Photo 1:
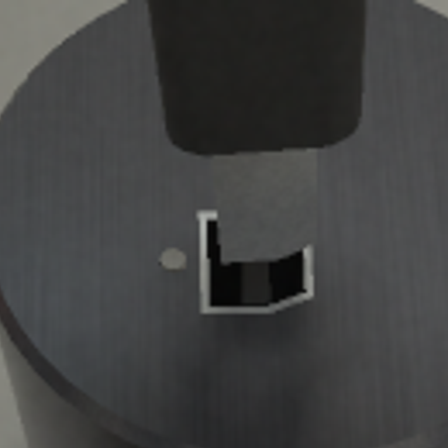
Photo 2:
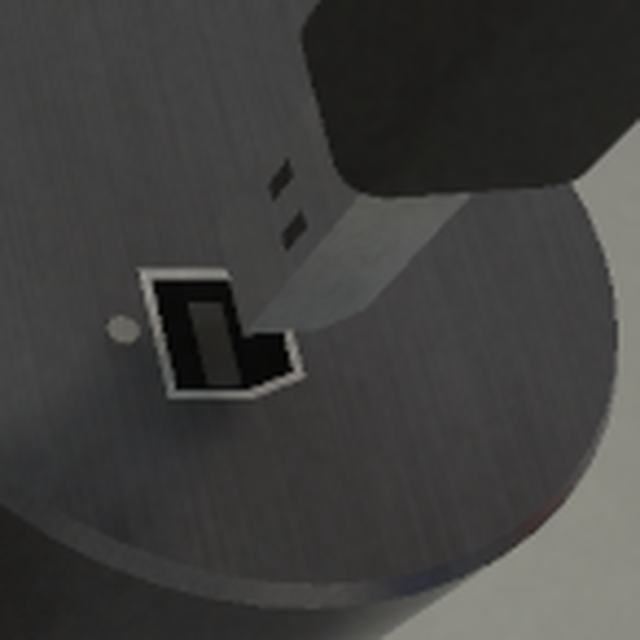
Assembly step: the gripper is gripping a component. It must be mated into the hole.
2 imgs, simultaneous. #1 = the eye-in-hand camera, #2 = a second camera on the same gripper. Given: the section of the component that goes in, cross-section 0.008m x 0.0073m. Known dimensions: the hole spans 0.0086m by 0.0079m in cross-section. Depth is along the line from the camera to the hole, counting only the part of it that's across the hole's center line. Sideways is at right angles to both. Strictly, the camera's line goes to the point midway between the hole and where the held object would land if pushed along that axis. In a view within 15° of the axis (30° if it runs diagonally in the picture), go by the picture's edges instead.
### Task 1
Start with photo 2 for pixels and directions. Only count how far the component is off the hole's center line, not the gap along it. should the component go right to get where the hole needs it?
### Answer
no
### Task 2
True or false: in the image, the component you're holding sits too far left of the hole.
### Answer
False
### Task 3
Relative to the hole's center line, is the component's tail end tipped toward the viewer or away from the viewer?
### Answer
Toward
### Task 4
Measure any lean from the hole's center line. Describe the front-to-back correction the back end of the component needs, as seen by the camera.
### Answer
Leaning away from the camera
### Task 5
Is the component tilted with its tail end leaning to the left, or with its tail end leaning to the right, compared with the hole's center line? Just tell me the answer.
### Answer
Left
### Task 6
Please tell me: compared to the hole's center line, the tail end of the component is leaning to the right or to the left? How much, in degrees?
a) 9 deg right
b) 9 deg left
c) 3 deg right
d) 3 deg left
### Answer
d
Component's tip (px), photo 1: (267, 218)
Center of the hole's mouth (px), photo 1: (256, 262)
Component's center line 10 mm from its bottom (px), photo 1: (262, 106)
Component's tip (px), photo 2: (288, 278)
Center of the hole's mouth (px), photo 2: (222, 333)
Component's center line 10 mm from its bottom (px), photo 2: (408, 135)
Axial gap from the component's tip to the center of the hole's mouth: 4.7 mm
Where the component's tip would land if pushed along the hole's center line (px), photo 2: (234, 336)
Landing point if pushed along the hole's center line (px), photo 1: (264, 264)
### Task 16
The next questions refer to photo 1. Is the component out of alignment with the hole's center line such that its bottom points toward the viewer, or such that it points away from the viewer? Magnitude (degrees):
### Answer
Away, 1 deg
